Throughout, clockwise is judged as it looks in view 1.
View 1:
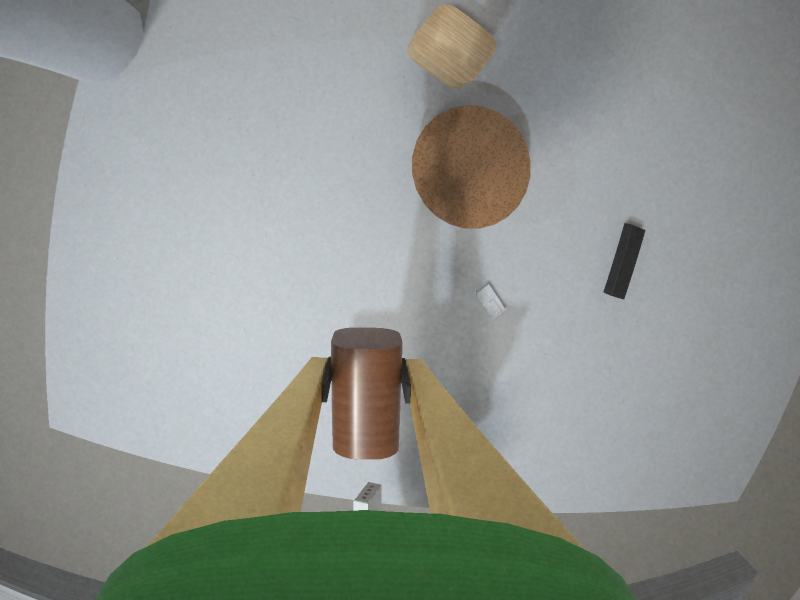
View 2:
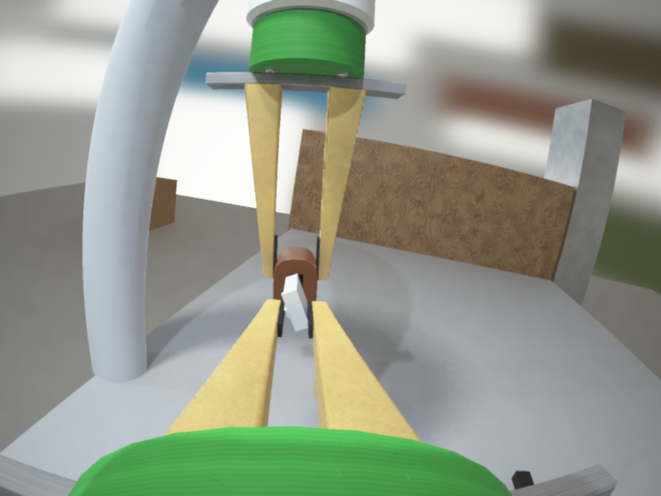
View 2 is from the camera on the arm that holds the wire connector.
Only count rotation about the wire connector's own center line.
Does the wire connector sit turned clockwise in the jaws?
Yes
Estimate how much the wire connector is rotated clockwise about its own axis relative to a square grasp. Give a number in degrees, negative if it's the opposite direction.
21
